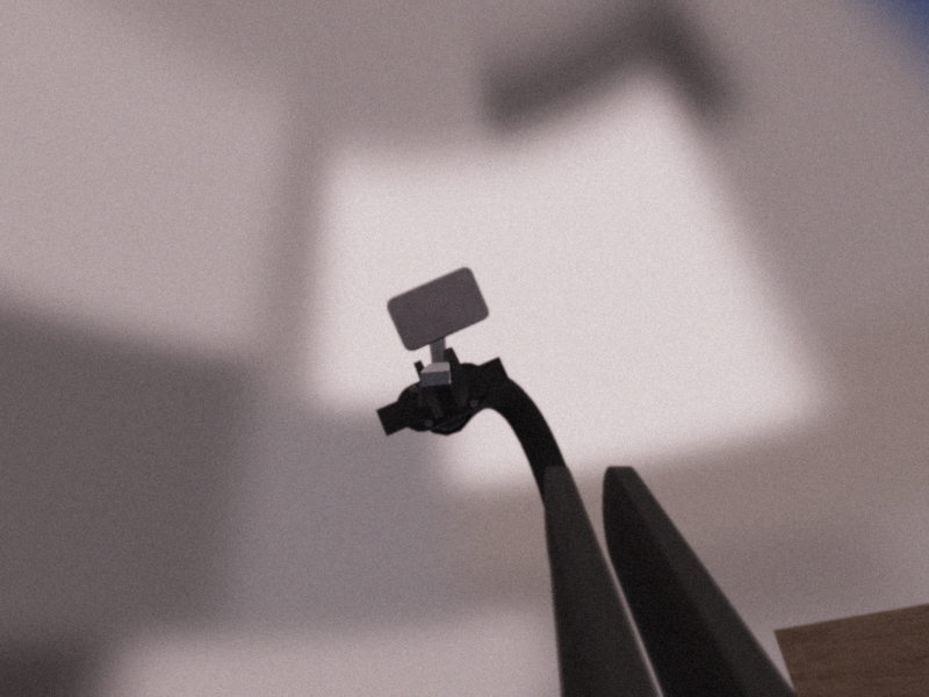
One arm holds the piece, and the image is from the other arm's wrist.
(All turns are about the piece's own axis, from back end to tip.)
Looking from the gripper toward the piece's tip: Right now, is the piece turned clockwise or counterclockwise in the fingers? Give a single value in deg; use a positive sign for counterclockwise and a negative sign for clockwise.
18
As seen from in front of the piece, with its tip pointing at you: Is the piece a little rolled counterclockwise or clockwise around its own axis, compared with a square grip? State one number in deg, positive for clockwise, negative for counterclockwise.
18
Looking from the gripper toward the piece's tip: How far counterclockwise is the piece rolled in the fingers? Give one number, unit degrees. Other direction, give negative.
18
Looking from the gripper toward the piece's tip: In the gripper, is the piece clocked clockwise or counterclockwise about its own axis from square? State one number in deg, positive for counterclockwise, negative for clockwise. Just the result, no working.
18
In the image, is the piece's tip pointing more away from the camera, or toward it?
Toward
